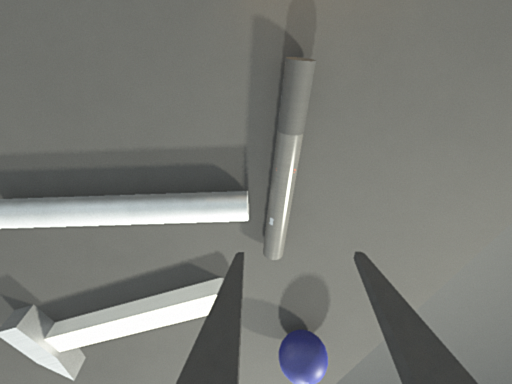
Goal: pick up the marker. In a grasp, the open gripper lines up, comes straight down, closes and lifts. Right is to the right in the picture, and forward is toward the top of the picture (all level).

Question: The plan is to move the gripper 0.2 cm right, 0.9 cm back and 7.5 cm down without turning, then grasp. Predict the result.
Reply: The fingers miss it, and close on air.

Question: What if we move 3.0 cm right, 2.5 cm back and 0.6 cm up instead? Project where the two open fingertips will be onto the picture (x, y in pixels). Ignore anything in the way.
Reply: (317, 309) and (420, 309)

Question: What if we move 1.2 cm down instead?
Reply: (245, 234) and (345, 234)

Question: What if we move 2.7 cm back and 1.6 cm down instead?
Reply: (246, 272) and (334, 272)

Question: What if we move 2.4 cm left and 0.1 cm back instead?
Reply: (182, 257) and (291, 256)

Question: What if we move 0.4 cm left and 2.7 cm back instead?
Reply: (237, 300) and (335, 299)

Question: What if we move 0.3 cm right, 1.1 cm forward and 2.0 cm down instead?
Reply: (252, 203) and (351, 203)

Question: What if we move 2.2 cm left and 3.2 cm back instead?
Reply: (197, 307) and (293, 307)
